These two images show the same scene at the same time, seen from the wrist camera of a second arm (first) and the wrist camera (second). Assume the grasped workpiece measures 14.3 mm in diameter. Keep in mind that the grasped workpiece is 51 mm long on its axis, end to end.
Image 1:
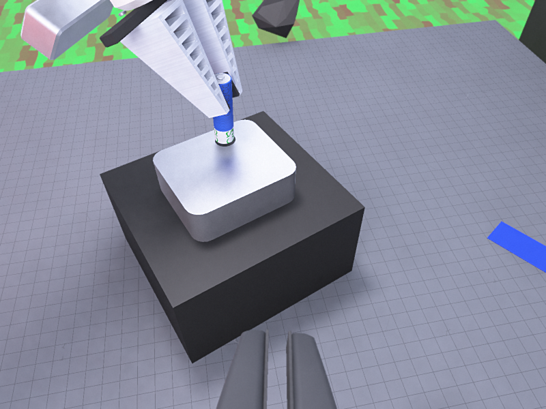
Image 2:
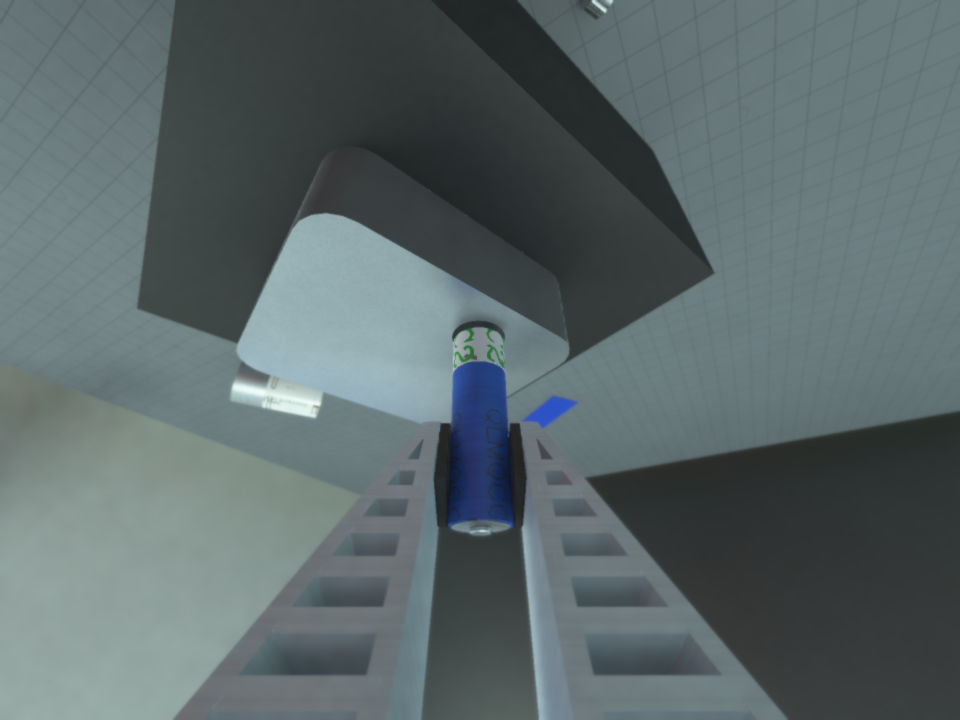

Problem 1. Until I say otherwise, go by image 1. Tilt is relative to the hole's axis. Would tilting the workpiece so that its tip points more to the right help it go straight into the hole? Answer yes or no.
yes
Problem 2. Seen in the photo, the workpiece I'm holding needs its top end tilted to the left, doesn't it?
Yes
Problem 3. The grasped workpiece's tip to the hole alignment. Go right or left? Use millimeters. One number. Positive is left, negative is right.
-0.4
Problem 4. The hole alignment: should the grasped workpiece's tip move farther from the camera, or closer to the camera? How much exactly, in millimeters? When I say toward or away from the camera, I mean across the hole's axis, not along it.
closer, 0.2 mm
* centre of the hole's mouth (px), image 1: (225, 139)
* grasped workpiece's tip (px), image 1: (224, 137)
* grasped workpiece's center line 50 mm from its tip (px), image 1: (220, 78)
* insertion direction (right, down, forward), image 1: [0.01, 0.68, 0.74]
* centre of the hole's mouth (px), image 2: (478, 338)
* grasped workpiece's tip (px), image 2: (478, 341)
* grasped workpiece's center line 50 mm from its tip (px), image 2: (480, 527)
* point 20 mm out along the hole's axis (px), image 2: (478, 397)
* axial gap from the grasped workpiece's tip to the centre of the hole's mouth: 1.7 mm
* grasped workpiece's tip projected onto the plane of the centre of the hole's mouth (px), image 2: (478, 337)
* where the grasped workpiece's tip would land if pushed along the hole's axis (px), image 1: (224, 139)
